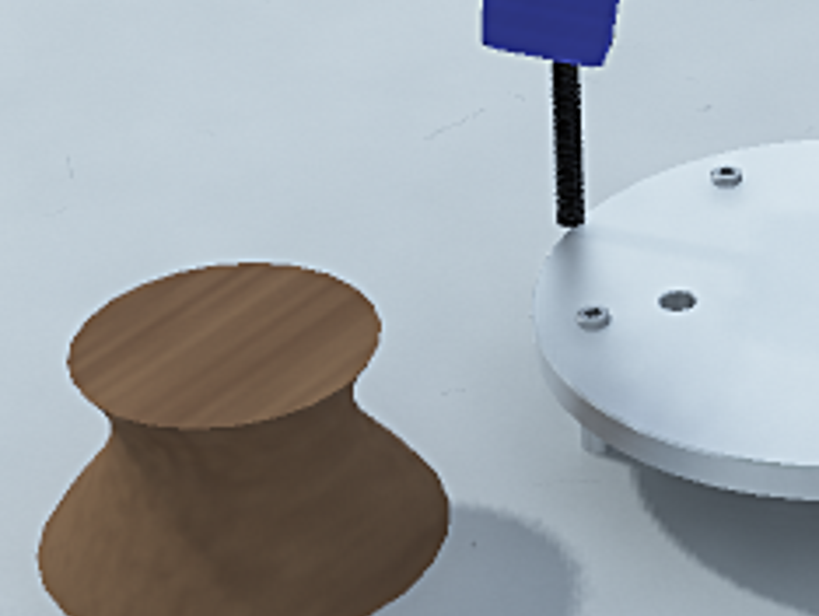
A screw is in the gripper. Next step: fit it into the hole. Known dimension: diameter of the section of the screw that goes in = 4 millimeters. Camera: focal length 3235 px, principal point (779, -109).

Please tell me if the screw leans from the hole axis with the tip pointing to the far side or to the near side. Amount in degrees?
near side, 7 degrees
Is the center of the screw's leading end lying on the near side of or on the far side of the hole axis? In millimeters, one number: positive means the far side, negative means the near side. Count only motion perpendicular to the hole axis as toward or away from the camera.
+20
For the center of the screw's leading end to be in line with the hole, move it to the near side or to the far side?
near side
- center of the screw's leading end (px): (571, 222)
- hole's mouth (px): (677, 300)
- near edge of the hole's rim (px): (678, 309)
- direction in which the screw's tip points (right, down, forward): [0.02, 0.96, 0.29]
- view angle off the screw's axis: 67 degrees
